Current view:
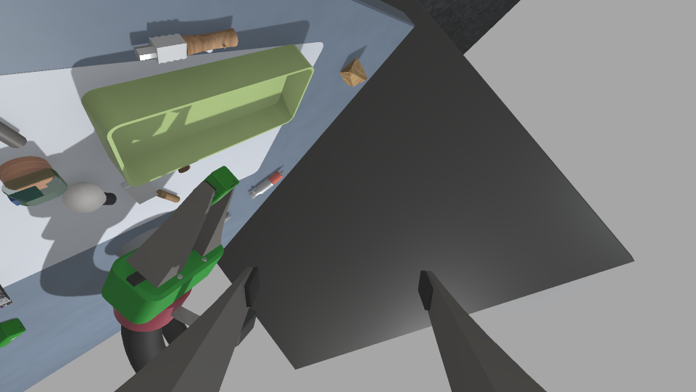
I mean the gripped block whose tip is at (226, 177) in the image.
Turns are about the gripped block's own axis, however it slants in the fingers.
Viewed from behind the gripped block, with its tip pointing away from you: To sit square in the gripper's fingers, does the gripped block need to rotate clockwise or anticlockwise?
Anticlockwise
